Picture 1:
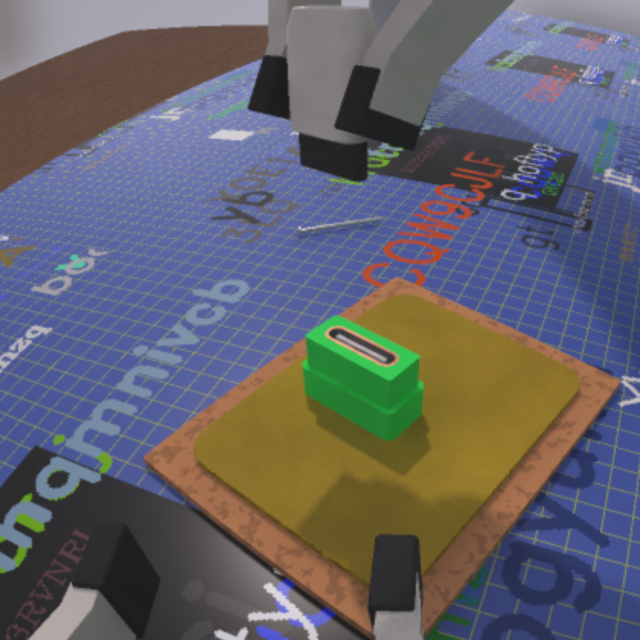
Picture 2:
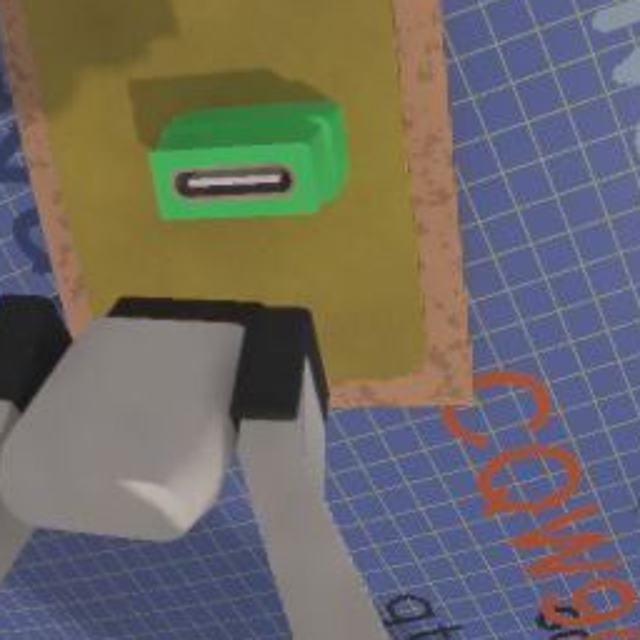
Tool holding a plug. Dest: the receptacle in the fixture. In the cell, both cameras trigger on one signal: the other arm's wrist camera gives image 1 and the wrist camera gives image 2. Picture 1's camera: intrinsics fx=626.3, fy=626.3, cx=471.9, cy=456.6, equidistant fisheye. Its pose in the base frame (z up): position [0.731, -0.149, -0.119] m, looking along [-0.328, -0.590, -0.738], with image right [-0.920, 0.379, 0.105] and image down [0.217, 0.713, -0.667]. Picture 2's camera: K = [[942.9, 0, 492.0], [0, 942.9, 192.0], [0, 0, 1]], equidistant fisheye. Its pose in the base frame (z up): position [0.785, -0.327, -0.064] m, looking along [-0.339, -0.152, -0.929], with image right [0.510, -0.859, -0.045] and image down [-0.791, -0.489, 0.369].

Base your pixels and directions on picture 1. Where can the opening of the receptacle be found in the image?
(361,345)

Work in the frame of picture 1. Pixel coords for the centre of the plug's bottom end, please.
(332,171)

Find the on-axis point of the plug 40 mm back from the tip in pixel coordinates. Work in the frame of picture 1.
(329,34)

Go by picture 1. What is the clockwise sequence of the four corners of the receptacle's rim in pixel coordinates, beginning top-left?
(325,334), (337,326), (398,357), (387,366)

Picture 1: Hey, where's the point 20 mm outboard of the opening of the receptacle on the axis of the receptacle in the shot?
(360,294)

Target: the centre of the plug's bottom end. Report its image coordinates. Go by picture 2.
(191,312)

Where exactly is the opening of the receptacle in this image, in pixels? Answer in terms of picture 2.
(231,182)

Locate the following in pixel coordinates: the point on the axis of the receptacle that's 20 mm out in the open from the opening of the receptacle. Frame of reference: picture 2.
(202,218)

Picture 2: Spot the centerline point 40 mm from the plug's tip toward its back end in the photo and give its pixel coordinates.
(110,466)

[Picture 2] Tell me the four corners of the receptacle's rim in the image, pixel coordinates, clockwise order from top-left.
(173,172), (288,166), (292,192), (178,197)

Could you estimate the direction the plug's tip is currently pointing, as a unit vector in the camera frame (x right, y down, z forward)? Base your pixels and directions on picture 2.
[-0.01, -0.38, 0.93]

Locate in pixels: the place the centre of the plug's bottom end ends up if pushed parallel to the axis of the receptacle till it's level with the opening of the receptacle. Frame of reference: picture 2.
(280,181)

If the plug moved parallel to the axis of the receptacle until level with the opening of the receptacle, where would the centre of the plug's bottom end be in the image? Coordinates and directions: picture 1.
(336,332)

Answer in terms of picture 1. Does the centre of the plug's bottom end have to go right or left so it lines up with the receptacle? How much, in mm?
Right, 8.0 mm

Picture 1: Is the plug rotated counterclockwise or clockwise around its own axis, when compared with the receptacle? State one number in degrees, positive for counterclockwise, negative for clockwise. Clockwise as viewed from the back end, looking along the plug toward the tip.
-5

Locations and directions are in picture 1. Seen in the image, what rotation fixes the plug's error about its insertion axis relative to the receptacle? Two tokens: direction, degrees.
anticlockwise 5

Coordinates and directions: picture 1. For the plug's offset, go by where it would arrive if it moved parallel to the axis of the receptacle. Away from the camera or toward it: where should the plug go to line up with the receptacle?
Toward it

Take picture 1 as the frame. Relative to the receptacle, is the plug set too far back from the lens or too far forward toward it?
Too far back from the lens, 7.8 mm.

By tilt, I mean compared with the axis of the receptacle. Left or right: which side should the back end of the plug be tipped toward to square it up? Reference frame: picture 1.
Right

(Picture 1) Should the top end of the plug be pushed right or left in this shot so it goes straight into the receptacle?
Right.

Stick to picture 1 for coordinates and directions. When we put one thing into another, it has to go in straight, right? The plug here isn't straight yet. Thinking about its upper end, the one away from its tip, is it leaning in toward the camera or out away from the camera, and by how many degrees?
Out away from the camera, 3 degrees.

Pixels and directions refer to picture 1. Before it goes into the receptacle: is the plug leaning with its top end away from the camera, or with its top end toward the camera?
away

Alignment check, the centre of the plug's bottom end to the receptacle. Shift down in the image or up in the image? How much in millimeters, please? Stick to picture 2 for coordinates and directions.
Down, 0.4 mm
